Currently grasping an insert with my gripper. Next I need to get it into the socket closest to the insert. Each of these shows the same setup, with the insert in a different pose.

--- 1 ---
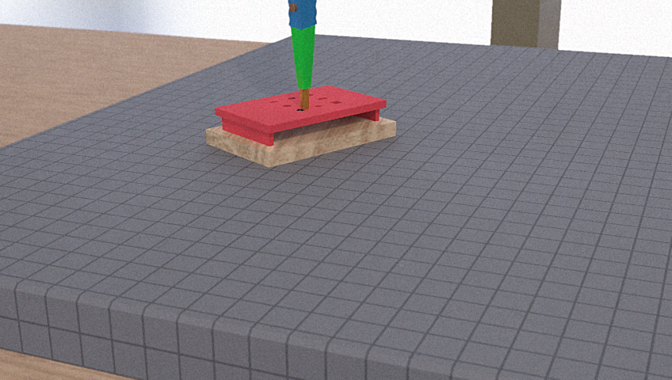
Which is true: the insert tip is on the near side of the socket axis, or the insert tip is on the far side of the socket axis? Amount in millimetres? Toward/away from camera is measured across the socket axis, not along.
2 mm to the far side
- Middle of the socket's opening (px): (300, 109)
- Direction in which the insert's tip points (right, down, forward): [0.01, 0.87, 0.49]

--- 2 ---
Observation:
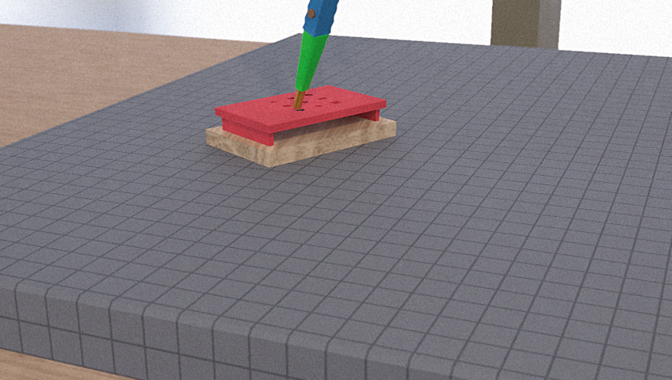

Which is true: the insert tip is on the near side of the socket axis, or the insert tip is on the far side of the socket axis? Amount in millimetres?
3 mm to the near side
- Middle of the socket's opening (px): (300, 109)
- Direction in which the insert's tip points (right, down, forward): [-0.24, 0.77, 0.59]

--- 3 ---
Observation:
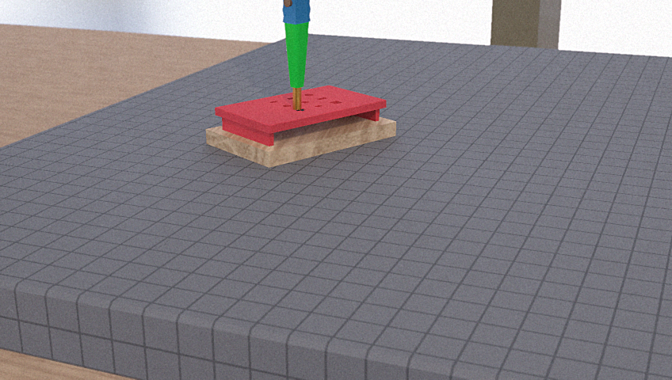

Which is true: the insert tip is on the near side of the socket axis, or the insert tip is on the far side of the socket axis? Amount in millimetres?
1 mm to the far side
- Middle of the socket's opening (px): (300, 109)
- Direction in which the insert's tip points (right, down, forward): [-0.01, 0.94, 0.34]

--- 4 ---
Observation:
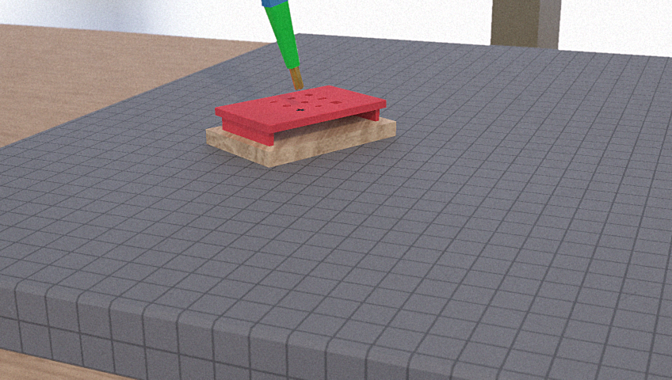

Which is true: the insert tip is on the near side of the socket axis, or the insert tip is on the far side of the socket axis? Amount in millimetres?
3 mm to the near side
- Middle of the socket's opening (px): (300, 109)
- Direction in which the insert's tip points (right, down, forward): [0.24, 0.88, 0.40]

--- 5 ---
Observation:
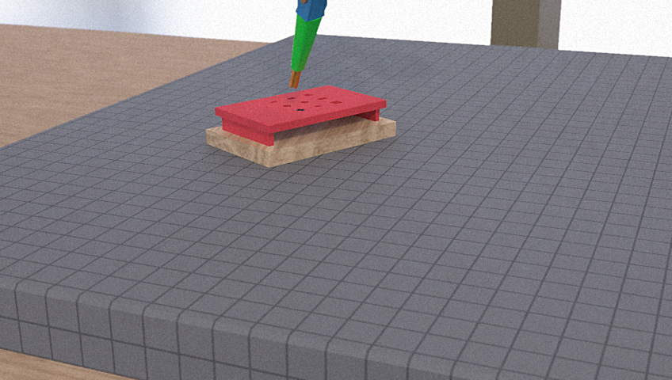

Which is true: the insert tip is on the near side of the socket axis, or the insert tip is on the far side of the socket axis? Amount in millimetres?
1 mm to the far side
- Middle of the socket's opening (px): (300, 109)
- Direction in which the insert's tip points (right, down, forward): [-0.21, 0.69, 0.69]

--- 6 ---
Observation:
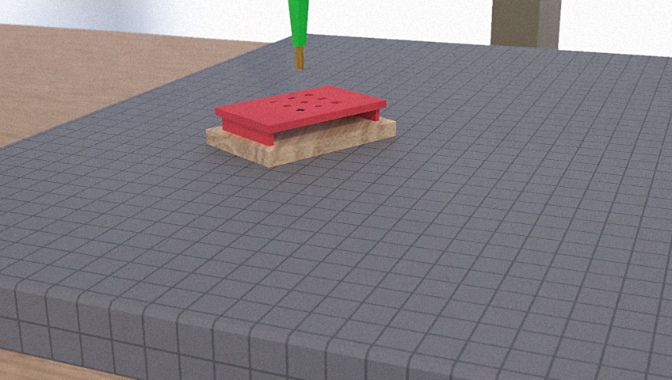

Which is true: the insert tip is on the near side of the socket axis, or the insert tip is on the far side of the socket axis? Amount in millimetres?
0 mm
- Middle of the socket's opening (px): (300, 109)
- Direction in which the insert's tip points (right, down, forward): [0.01, 0.94, 0.33]

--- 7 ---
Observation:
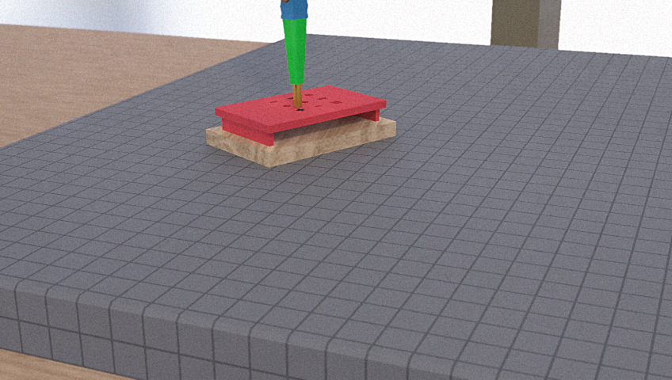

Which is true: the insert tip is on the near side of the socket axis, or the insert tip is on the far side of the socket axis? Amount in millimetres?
3 mm to the far side
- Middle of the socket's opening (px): (300, 109)
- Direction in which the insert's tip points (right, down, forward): [0.03, 0.97, 0.26]

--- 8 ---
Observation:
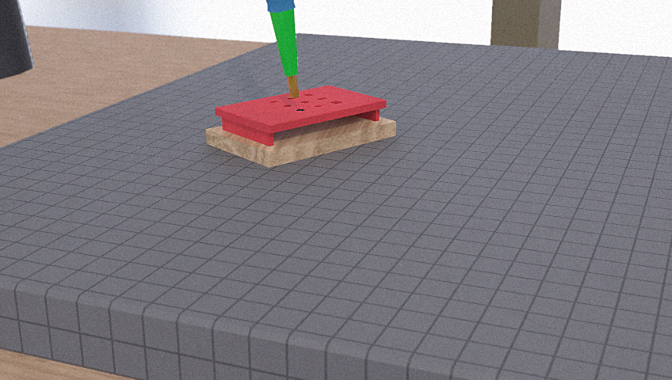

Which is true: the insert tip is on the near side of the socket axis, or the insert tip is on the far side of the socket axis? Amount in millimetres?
0 mm
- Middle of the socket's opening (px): (300, 109)
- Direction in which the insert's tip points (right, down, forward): [0.13, 0.93, 0.34]
